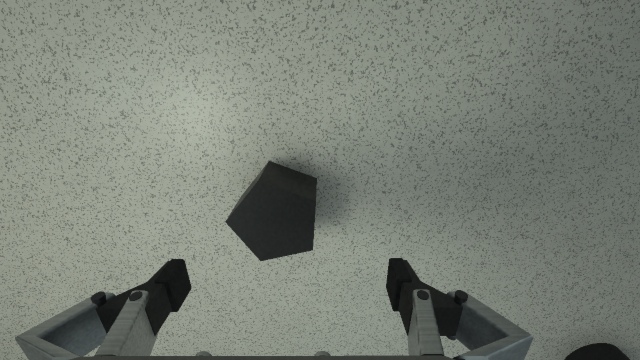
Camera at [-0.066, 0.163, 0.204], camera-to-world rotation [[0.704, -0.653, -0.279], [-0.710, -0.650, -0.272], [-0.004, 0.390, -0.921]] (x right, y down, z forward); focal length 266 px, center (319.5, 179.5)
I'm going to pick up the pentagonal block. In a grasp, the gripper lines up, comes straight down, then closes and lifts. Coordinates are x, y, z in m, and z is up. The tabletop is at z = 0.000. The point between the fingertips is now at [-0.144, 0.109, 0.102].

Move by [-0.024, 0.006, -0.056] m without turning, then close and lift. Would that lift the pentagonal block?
No.
